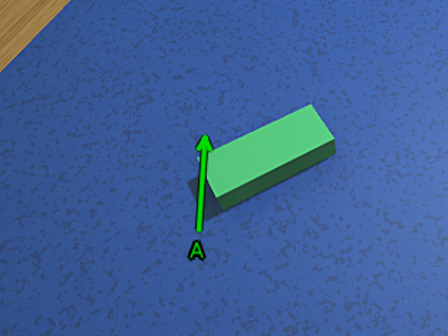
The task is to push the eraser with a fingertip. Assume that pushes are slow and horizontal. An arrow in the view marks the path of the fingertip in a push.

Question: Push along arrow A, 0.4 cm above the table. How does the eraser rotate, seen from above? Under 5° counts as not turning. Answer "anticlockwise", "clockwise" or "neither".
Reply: clockwise
